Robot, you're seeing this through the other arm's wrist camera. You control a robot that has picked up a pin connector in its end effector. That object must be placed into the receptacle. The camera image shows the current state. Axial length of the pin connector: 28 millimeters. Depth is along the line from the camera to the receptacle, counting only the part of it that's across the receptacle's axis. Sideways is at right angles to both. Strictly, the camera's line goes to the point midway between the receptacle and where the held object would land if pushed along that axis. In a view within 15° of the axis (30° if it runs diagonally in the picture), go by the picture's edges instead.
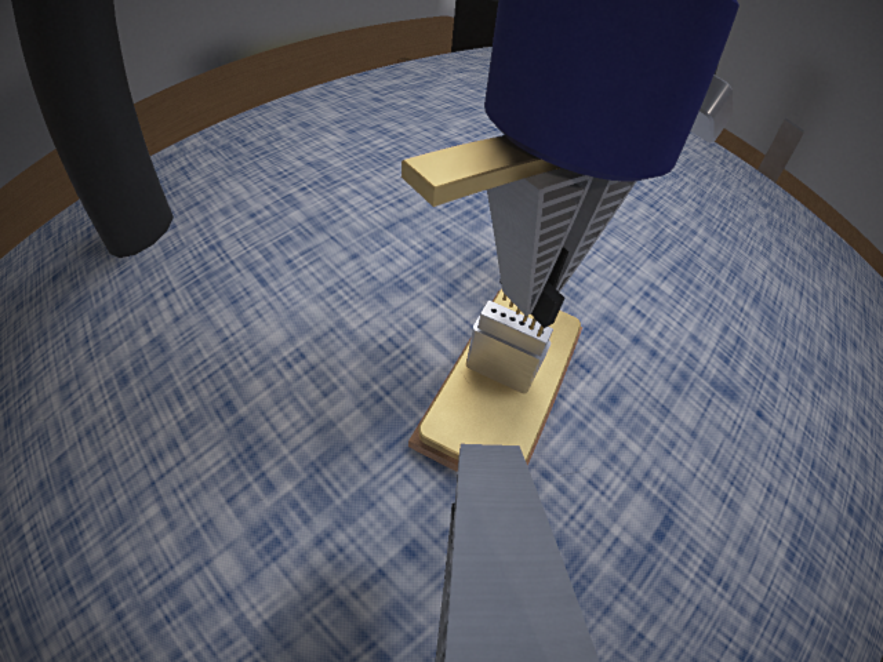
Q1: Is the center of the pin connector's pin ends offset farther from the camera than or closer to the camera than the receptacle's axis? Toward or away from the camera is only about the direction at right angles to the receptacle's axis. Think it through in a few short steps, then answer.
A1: Leading end at (521, 317), receptacle at (517, 321)
Gap along the axis ≈ 7.1 mm
Pushed straight in, it lands at (517, 326)
Its miss has a component of 4.5 px closer to the camera
Scale that way ≈ 1.58 px/mm
Offset = 4.5 / 1.58 = 2.8 mm
Answer: Closer
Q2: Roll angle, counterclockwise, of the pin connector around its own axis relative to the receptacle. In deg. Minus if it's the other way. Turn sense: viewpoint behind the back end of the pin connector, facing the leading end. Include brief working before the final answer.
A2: Across its leading end, its midline runs from (503, 298) to (539, 336)
Matched to the receptacle, that would run from (495, 305) to (546, 328)
So it's rolled about 28° clockwise
Answer: -28
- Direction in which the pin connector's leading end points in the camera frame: [-0.08, 0.57, 0.82]
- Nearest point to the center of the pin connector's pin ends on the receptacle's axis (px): (520, 311)
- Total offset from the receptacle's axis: 3.1 mm
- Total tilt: 0 degrees
